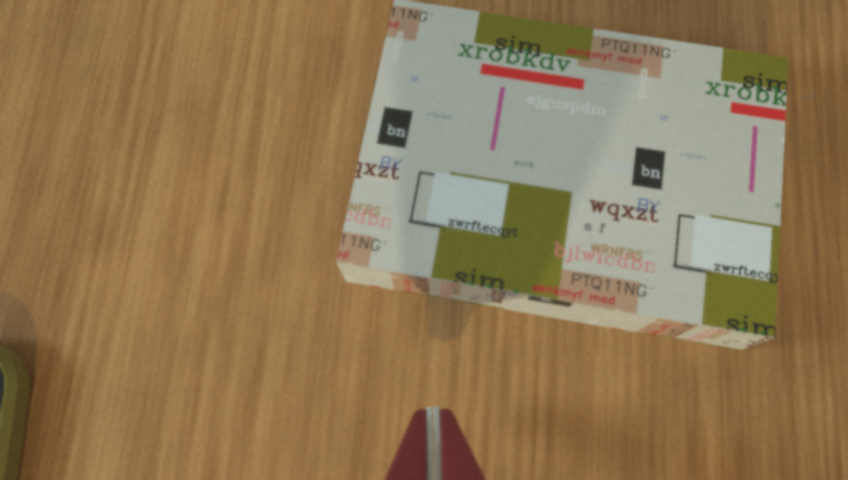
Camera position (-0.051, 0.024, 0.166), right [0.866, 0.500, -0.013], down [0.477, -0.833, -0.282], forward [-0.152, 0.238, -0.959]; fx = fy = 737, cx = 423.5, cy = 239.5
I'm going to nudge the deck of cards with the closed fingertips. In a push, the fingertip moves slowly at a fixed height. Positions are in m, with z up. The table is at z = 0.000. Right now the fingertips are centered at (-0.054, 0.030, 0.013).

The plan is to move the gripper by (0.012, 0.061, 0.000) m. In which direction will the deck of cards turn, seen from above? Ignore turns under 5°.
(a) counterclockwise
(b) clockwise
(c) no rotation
a

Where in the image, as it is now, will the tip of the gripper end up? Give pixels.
(621, 200)

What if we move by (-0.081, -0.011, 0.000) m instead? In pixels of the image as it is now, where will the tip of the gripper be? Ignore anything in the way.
(78, 273)

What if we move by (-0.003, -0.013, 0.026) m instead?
(378, 474)
